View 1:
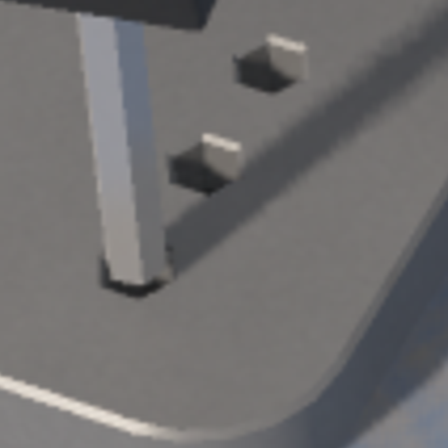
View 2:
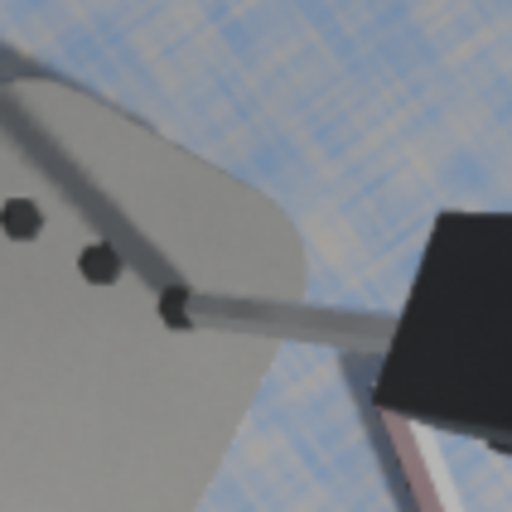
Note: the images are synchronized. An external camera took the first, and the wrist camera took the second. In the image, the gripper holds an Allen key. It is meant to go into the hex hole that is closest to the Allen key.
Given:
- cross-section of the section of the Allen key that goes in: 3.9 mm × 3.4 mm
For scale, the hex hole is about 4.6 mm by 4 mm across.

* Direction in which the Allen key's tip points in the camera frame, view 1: [0.08, 0.56, 0.83]
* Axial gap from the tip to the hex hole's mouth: 1.3 mm
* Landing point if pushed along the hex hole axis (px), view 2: (189, 306)
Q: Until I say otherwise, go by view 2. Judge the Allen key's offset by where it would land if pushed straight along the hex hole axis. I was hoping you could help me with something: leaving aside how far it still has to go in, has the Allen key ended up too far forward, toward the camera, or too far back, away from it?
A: back
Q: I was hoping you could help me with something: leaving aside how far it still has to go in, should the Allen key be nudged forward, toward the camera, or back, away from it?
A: forward
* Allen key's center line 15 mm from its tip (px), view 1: (117, 89)
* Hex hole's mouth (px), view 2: (180, 307)
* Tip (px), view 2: (199, 308)
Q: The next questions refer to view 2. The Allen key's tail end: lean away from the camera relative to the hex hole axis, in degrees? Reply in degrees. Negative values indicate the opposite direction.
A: 0
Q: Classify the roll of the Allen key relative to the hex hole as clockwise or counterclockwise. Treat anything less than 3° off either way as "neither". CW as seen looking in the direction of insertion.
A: Counterclockwise
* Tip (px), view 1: (137, 264)
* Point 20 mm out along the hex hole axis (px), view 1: (111, 31)
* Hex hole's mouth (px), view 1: (137, 267)
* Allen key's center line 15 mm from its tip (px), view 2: (335, 325)
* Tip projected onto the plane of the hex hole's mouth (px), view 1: (138, 278)
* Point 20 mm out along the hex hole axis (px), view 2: (363, 330)
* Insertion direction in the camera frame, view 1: [0.08, 0.56, 0.83]
